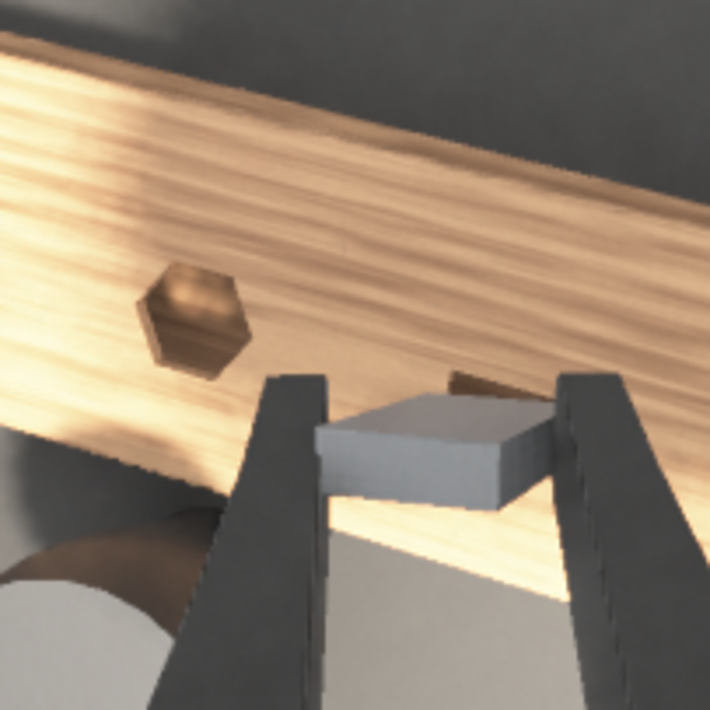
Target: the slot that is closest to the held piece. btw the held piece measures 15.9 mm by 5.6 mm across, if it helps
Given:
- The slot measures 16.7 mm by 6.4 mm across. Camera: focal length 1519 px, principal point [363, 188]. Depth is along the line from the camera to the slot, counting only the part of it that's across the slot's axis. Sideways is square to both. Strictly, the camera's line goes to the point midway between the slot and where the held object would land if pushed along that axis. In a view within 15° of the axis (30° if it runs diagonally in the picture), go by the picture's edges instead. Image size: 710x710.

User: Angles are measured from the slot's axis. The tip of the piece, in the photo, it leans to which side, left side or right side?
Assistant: right
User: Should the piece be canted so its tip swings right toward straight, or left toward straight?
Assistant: Left
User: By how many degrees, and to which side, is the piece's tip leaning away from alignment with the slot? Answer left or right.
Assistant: 8 degrees, right
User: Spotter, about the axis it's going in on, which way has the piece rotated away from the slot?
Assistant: Counterclockwise
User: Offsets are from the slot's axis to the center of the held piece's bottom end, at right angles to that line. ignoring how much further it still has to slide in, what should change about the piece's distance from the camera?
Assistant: make it farther
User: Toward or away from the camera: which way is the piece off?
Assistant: Toward the camera
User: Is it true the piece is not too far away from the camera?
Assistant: Yes
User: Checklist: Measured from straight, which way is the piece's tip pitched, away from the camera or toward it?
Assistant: The tip is pitched 8° away from the camera.
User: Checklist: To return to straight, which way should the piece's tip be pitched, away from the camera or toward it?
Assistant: The tip should be pitched 8° toward the camera.
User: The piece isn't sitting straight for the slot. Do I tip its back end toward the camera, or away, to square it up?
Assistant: Away
